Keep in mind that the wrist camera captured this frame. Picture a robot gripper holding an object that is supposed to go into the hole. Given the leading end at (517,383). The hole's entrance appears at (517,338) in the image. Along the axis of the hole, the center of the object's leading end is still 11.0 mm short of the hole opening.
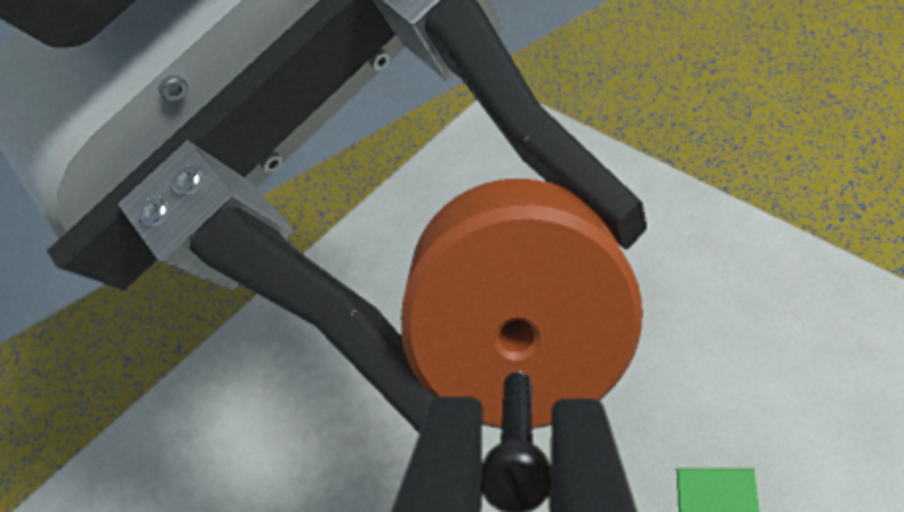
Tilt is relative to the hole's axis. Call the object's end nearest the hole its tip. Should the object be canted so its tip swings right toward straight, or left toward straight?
Left
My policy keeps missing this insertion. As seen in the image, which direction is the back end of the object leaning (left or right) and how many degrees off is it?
Left, 4.5 degrees
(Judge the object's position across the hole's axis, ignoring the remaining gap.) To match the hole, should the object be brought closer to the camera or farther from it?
Closer
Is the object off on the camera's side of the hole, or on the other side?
the other side
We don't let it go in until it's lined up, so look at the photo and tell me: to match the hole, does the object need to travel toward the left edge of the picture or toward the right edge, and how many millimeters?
Toward the right edge, 0.8 mm
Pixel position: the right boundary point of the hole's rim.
(534,336)
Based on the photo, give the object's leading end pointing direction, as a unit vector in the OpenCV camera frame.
[0.00, -0.26, 0.97]
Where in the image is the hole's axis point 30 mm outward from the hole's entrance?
(535,462)
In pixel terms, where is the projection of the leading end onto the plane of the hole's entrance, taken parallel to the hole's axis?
(512,346)
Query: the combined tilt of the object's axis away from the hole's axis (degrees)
4.5°
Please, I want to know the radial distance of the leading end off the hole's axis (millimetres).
1.3 mm
